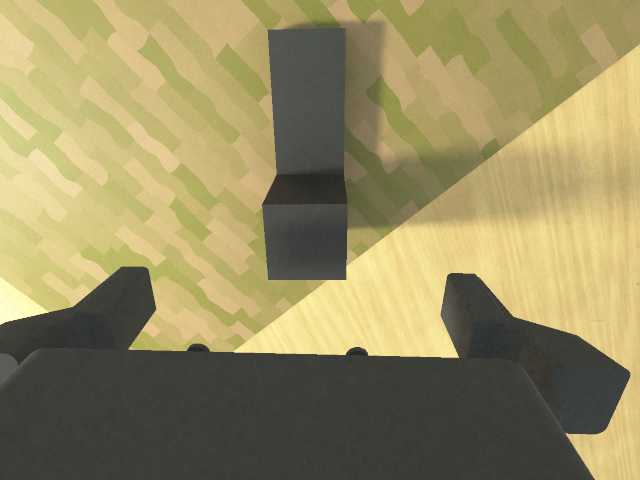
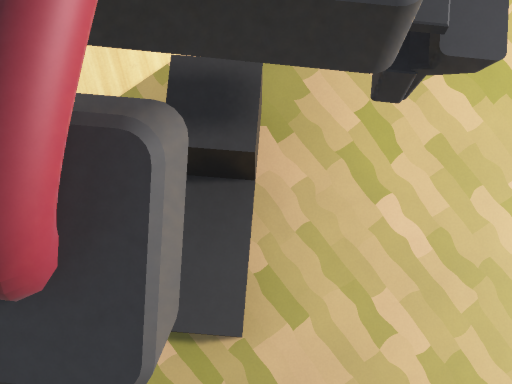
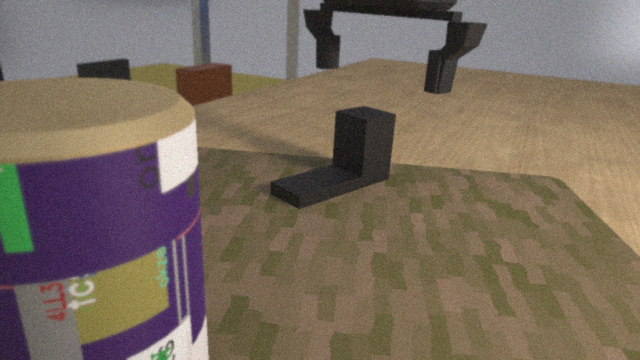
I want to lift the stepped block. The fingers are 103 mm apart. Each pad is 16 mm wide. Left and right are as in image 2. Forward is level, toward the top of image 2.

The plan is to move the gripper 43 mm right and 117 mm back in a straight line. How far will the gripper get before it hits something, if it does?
All the way
